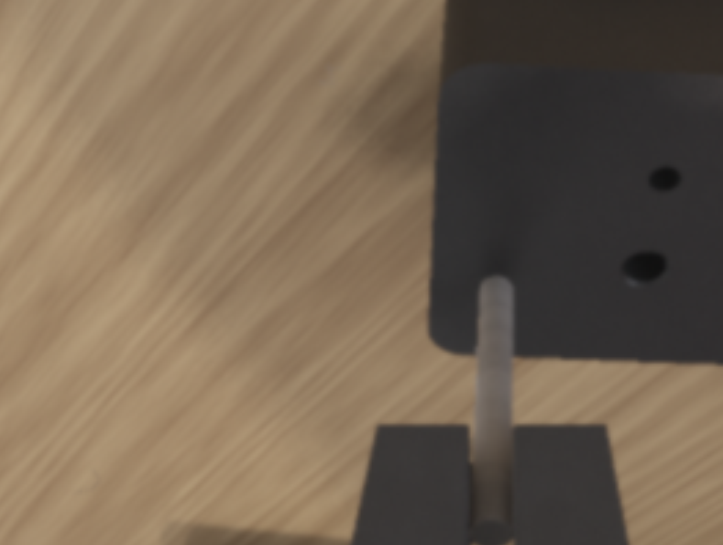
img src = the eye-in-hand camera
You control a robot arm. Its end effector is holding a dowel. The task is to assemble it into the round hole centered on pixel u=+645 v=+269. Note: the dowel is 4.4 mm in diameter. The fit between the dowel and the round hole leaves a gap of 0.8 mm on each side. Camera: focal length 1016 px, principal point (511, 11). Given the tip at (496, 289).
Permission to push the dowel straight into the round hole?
No. Tilt the dowel's tail end 13° away from the viewer, pivoting on its tip. Shift the dowel 20.5 mm to the right. Then guide it straight in.
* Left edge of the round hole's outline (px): (623, 271)
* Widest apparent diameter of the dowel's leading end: 32 px
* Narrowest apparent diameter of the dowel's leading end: 27 px
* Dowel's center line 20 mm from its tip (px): (494, 392)
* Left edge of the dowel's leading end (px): (480, 290)
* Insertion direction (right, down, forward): [-0.02, -0.55, 0.84]
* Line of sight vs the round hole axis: 48°
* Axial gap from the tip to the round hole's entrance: 1.6 mm
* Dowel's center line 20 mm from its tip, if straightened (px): (497, 419)
